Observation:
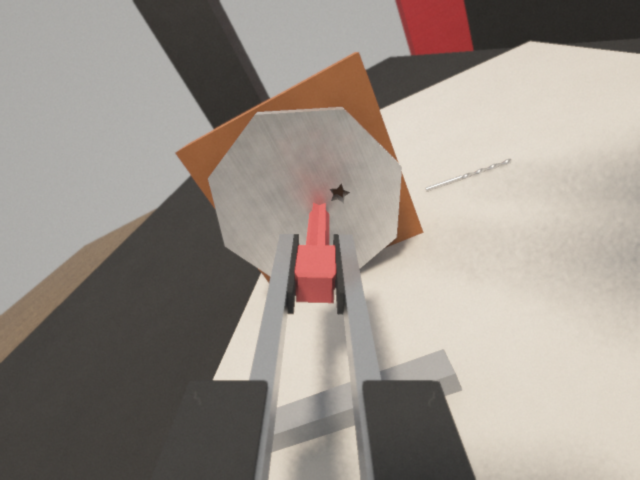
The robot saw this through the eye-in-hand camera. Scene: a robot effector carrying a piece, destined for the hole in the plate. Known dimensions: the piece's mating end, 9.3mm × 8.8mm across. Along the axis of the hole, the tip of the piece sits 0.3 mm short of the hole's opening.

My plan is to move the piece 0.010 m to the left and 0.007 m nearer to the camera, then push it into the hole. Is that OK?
Not yet. That move goes the wrong way. Roll the piece 26° anticlockwise, as seen from its tail end. Move the piece 0.010 m to the right and 0.007 m nearer to the camera. Then push it straight in.
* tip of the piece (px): x=319, y=210
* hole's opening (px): x=339, y=193
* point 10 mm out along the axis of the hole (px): x=340, y=202
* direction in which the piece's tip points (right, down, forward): [0.02, -0.53, 0.85]
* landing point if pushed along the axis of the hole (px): x=319, y=210
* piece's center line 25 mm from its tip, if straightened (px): x=319, y=237
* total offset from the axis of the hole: 0.012 m
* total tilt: 2°
